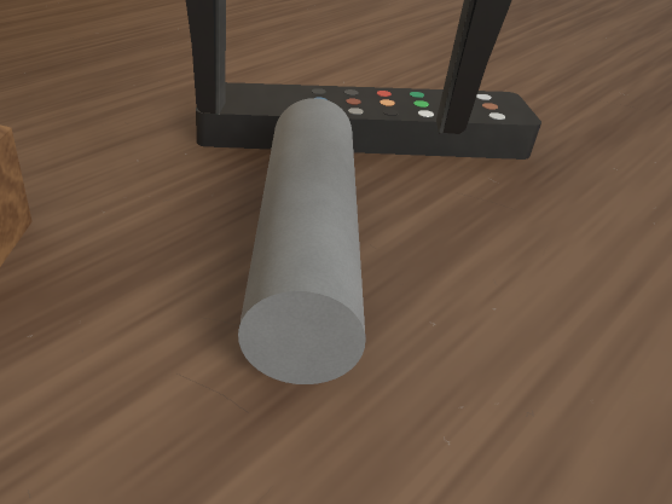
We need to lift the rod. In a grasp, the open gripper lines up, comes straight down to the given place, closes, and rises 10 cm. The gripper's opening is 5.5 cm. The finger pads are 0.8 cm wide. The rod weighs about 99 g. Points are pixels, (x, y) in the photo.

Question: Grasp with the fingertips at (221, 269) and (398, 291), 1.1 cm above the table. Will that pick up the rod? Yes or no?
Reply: Yes
